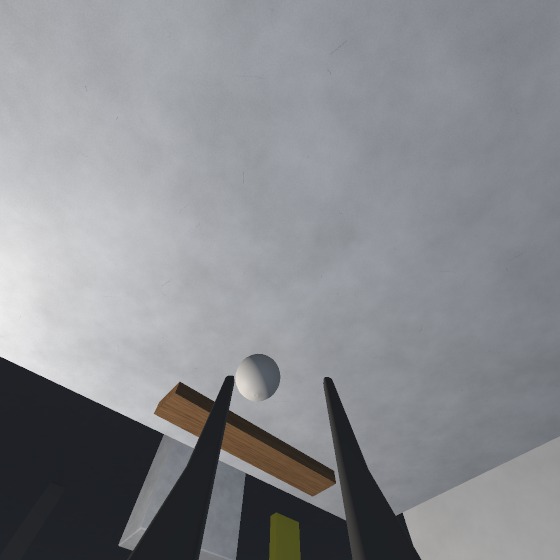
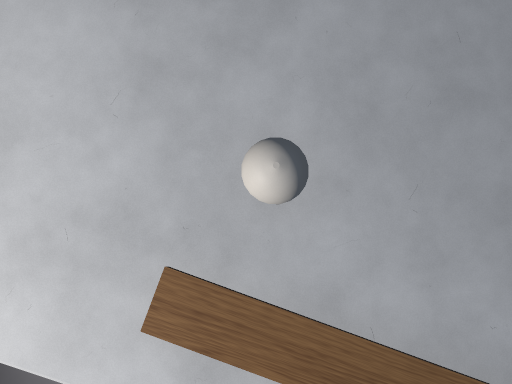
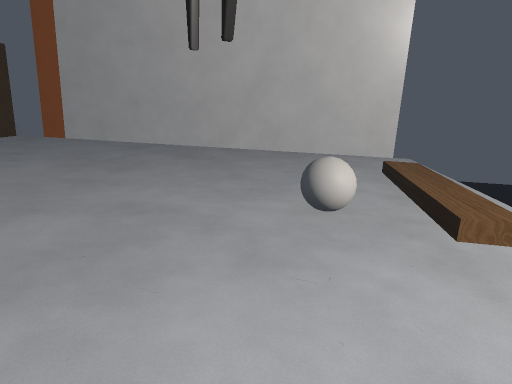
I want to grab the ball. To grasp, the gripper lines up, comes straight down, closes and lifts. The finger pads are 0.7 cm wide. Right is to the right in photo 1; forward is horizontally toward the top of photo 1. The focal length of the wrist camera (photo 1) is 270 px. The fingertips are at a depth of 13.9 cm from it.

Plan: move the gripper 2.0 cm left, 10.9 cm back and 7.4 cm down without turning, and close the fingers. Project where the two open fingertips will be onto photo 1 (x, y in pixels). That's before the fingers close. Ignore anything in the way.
(233, 403) and (282, 404)

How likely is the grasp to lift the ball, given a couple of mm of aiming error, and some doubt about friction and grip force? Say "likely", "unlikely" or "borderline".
unlikely

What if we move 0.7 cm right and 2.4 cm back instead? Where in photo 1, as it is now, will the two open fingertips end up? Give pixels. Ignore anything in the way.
(250, 411) and (333, 413)

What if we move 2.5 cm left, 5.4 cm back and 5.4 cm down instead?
(218, 375) and (277, 376)
